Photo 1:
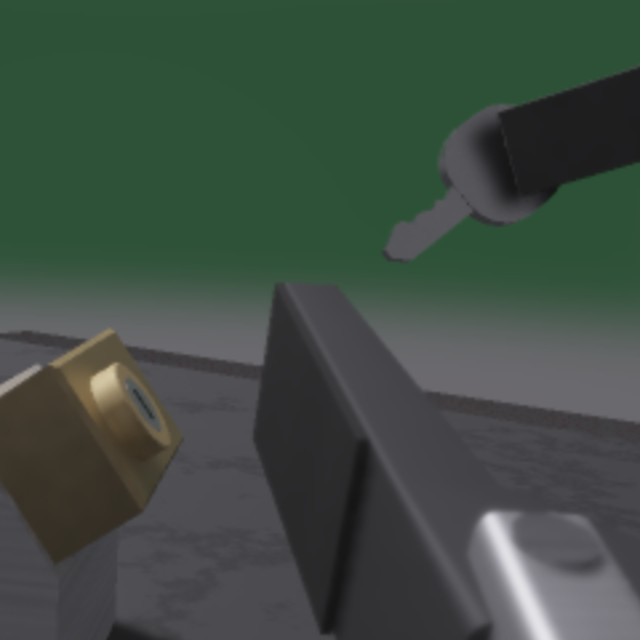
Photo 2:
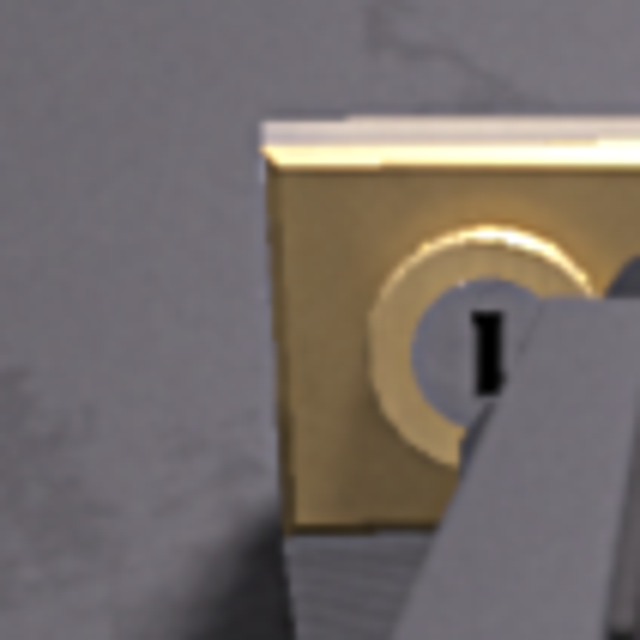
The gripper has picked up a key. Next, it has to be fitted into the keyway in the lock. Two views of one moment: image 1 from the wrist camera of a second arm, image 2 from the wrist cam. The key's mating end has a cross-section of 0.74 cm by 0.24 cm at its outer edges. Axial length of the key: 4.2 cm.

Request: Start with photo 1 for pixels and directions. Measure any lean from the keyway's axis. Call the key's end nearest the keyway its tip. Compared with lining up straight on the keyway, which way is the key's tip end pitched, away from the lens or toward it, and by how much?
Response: Toward the lens, 21°
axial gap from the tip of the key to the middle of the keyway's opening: 58.3 mm
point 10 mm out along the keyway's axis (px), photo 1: [182, 379]
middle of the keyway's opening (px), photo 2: [489, 355]
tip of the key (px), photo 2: [478, 458]
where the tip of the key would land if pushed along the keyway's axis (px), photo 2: [489, 362]
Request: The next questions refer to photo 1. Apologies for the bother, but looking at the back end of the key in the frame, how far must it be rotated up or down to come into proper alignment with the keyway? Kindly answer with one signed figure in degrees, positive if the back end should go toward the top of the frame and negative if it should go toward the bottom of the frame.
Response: -6°
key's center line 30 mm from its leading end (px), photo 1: [497, 167]
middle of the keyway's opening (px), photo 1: [143, 404]
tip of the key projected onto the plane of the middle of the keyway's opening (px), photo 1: [144, 406]
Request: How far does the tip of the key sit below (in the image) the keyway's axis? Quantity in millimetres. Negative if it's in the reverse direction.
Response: 0.6
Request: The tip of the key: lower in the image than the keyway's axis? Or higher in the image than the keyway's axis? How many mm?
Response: lower, 0.6 mm
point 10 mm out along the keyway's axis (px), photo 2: [487, 367]
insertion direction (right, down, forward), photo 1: [-0.81, 0.53, 0.24]
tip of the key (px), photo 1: [386, 255]
